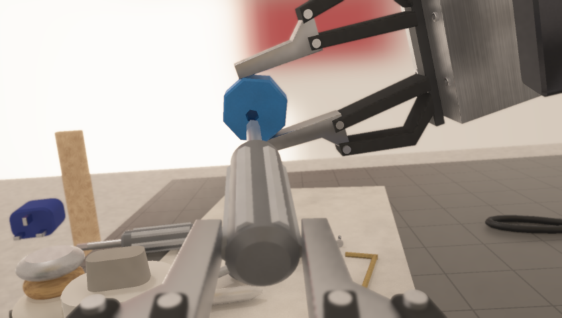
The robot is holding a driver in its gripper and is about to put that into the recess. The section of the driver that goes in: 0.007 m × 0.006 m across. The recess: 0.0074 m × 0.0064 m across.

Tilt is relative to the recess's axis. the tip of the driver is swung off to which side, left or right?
left
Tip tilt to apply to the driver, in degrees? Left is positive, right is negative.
-3°
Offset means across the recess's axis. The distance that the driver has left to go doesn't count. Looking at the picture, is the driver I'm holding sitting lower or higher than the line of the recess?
lower
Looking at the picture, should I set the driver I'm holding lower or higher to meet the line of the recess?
higher
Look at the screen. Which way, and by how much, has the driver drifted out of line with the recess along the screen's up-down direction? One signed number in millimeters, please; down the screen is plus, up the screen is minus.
+2.3 mm
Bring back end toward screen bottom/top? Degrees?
Toward screen top, 5°
